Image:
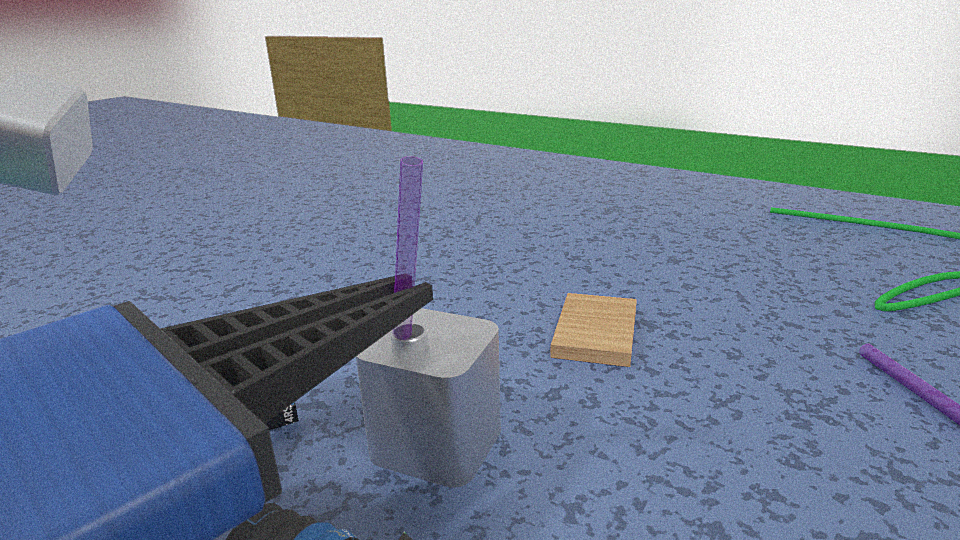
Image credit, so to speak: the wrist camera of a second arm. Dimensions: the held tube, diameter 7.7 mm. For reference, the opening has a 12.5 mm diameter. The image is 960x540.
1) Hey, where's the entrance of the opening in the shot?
(409, 331)

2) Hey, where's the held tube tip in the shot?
(402, 333)

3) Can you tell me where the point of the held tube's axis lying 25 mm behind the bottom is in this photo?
(404, 283)

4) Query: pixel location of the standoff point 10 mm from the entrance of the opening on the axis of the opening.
(407, 309)

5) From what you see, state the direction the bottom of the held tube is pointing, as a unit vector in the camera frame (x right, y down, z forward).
[-0.11, 0.82, 0.55]

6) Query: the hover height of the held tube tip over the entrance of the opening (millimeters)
1.0

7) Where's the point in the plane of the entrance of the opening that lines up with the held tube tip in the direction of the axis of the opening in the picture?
(402, 335)

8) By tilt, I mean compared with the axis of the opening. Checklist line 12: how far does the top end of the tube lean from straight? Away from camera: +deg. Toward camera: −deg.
-11°

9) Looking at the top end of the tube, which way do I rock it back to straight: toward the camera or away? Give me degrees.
Away from the camera, 11°

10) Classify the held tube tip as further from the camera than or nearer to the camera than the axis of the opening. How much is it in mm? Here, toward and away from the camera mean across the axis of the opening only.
2.9 mm nearer

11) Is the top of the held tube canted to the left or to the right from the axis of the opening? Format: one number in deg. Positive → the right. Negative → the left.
+7

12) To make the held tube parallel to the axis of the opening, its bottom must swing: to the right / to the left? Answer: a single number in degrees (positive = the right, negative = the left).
+7
